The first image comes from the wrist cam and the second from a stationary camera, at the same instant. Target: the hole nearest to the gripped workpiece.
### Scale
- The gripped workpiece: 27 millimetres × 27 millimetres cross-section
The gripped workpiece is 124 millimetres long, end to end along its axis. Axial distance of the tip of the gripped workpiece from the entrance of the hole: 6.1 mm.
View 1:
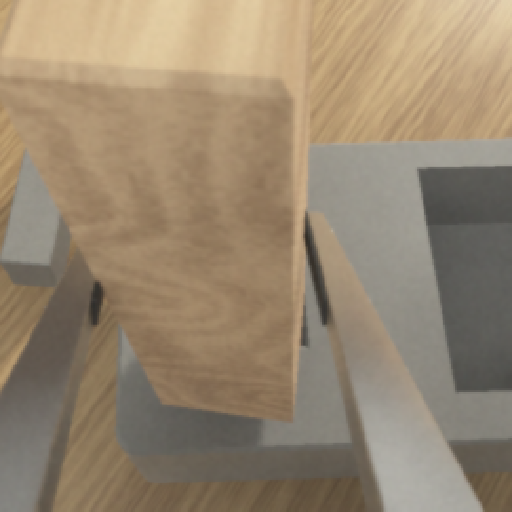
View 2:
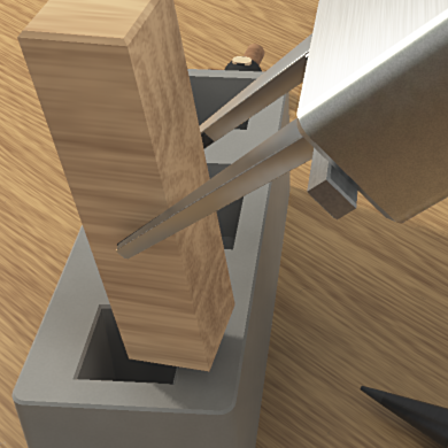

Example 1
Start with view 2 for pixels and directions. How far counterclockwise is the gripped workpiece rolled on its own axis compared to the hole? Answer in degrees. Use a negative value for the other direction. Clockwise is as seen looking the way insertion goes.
-10

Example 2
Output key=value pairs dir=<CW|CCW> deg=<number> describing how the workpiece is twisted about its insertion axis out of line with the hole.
dir=CW deg=10

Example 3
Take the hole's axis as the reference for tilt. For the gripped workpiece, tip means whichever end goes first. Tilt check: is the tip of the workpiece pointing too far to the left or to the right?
right

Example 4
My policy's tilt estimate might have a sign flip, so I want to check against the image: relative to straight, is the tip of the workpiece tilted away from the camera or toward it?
The tip is tilted away from the camera.

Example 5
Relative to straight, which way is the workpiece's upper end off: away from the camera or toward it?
Its upper end is off toward the camera.

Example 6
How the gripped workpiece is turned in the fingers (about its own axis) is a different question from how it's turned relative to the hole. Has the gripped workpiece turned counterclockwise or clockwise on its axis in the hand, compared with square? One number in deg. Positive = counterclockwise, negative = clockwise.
-8

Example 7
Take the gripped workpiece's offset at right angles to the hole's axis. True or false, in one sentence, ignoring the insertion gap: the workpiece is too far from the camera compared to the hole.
False, it is not too far from the camera.

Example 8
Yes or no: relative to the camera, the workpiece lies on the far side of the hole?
No

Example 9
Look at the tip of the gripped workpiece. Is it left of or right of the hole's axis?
right

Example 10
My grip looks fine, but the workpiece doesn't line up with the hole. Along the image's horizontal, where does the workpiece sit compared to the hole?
To the right of it.

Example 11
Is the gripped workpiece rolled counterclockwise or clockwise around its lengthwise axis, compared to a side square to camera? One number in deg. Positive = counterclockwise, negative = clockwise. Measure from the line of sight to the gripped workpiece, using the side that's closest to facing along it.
-32
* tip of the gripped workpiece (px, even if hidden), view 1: [235, 347]
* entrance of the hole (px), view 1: [232, 278]
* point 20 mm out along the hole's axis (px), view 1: [234, 250]
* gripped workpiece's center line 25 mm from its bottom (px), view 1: [228, 309]
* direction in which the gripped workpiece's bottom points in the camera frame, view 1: [0.08, 0.58, 0.81]
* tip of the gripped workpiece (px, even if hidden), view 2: [184, 333]
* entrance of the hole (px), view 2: [135, 342]
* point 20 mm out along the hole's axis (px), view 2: [128, 300]
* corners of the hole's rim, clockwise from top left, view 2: [101, 306], [189, 310], [172, 382], [76, 377]
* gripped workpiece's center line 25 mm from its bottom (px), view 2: [170, 282]
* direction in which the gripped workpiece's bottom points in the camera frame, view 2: [0.06, 0.75, 0.66]
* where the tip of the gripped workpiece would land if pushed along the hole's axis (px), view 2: [185, 345]
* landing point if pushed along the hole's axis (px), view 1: [234, 354]

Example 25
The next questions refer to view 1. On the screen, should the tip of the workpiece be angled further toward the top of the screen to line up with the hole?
Yes

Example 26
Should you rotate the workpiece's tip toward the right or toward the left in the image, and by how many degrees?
Toward the left, 5°
